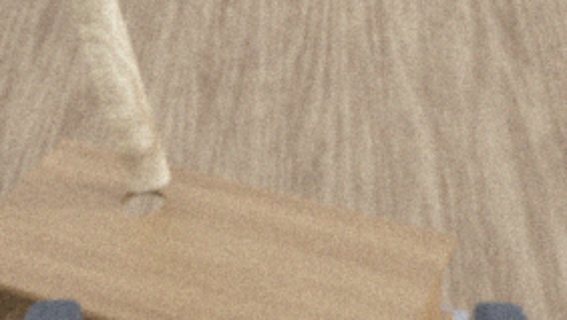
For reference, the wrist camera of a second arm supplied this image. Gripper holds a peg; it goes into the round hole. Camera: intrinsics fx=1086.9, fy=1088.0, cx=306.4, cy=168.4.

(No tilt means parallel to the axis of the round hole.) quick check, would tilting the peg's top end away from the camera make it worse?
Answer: yes
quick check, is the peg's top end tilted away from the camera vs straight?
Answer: yes
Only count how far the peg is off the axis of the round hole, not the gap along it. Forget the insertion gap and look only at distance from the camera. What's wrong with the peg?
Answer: Too far from the camera.
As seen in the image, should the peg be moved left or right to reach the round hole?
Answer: Left
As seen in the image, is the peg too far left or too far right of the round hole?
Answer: Too far right
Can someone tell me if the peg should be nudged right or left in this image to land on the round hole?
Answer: It should be nudged left.
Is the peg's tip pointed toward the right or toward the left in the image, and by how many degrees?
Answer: Toward the right, 5.8°
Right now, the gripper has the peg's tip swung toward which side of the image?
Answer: Right
